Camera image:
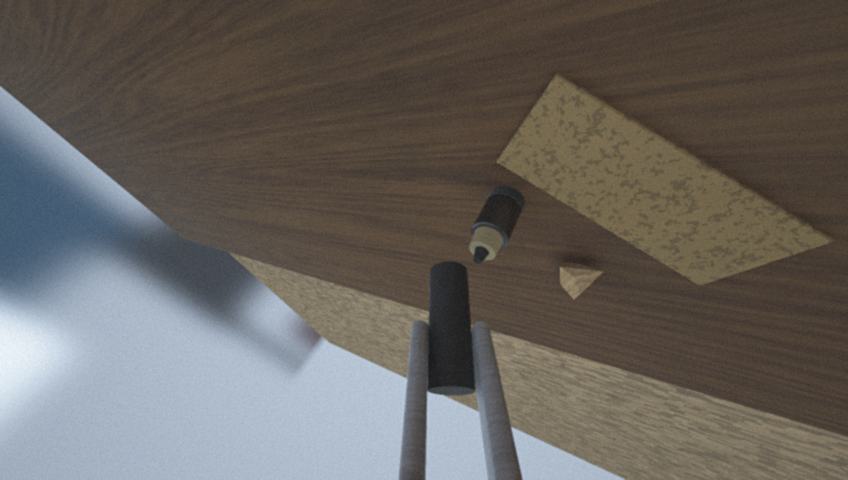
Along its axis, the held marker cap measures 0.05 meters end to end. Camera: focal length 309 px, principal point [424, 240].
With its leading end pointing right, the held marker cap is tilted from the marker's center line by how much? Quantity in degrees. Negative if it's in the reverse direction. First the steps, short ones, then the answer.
Leading end at [448, 271]
30 mm back along its center line: [450, 336]
If it were straight, that would be at [417, 328]
The difference has a component of 33.0 px right
At about 2.54 px/mm, that's 33.0 / 2.54 = 13.0 mm
Its back end leans asin(13.0 / 30) = 26° that way, so its leading end points left
=> -26

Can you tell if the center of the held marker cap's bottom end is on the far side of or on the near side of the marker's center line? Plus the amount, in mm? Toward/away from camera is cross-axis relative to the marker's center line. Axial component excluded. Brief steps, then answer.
Leading end at [448, 271], marker at [477, 260]
Gap along the axis ≈ 9.2 mm
Pushed straight on, it lands at [456, 255]
Its miss has a component of 4.9 px to the far side
Scale that way ≈ 1.18 px/mm
Offset = 4.9 / 1.18 = 4.2 mm
=> 4.2 mm to the far side

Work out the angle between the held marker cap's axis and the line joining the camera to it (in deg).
60

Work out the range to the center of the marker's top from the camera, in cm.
14.2 cm

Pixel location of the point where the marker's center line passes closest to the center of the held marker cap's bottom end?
[469, 276]
